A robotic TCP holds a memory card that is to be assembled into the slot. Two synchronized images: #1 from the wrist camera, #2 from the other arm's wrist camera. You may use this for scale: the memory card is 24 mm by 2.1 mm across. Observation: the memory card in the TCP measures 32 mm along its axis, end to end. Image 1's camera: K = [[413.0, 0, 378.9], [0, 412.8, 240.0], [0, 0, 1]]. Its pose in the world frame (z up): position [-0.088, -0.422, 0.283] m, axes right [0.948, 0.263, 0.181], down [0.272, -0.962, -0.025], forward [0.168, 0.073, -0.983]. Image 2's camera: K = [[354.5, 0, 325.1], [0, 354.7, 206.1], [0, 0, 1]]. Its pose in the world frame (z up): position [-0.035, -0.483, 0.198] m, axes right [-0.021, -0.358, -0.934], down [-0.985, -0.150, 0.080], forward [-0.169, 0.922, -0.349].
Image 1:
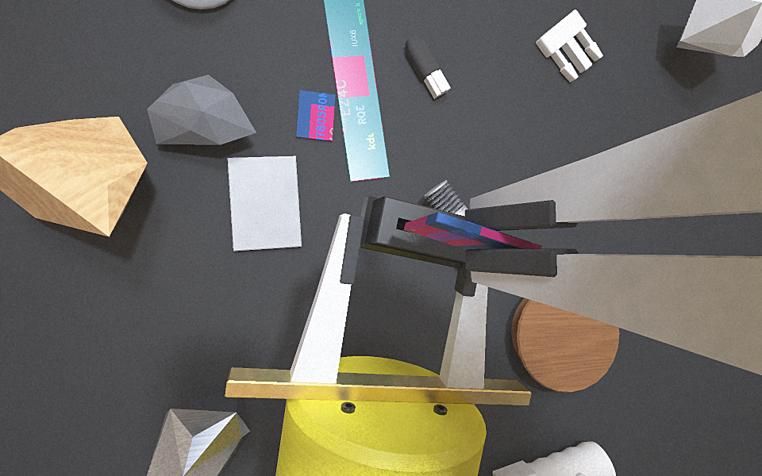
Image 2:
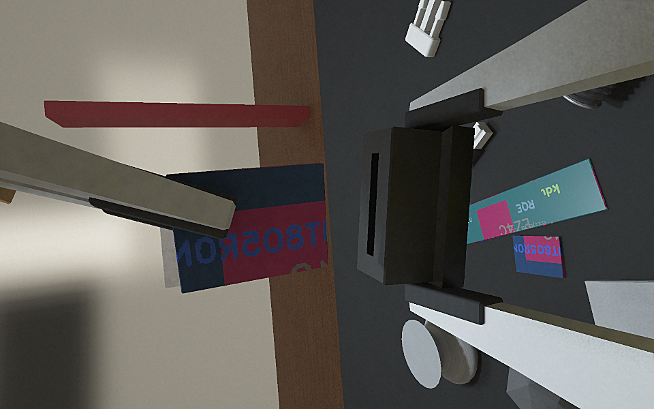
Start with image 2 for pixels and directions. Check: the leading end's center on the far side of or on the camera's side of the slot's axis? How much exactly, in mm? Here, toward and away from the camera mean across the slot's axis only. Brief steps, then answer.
Image 2: leading end at [324, 215], slot at [372, 204]
Image 1: leading end at [443, 238], slot at [434, 232]
Let g be the gap along the axis, d the offset away from image 2's camera, and s the offset downward in image 2
s ≈ 2.7 mm
In image 2 it looks 10.9 mm out along the axis: 0.88 g + 0.47 d - 0.01 s = 10.9
In image 1 it looks 2.1 mm across the axis (down is positive): -0.98 d - 0.19 s = 2.1
Solving: g = 13.8 mm, d = -2.7 mm
Final answer: camera's side, 2.7 mm
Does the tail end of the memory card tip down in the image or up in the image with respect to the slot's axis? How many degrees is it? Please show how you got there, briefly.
Leading end at [324, 215]
30 mm back along its center line: [184, 233]
If it were straight, that would be at [183, 214]
The difference has a component of 19.3 px down in the image
At about 5.02 px/mm, that's 19.3 / 5.02 = 3.8 mm
Its tail end leans asin(3.8 / 30) = 7° that way, so its leading end points up in the image
Final answer: down, 7°
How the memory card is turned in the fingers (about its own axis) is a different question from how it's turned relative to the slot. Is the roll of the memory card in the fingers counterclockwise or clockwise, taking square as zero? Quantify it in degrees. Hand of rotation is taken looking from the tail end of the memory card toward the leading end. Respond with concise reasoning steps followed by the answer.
Across its leading end, its midline runs from [322, 162] to [326, 265]
Square in the fingers, that would run from [316, 164] to [332, 267]
So it's rolled about 18° clockwise
Final answer: clockwise, 18°
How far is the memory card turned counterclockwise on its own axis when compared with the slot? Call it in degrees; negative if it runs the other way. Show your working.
Across its leading end, its midline runs from [322, 162] to [326, 265]
Matched to the slot, that would run from [320, 162] to [328, 266]
So it's rolled about 5° clockwise
Final answer: -5
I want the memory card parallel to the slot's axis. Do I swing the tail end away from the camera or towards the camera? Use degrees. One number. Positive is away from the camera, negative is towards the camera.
0
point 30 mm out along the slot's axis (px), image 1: [482, 228]
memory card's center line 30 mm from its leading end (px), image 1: [486, 234]
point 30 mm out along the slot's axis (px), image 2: [251, 202]
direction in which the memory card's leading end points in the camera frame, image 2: [0.93, -0.11, 0.35]
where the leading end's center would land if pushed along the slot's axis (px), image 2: [377, 215]
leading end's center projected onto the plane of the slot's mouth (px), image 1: [425, 239]
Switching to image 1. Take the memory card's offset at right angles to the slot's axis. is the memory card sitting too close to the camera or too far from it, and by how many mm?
too close to the camera, 3.2 mm
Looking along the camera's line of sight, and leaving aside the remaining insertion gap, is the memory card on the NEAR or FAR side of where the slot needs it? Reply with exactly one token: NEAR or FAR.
NEAR
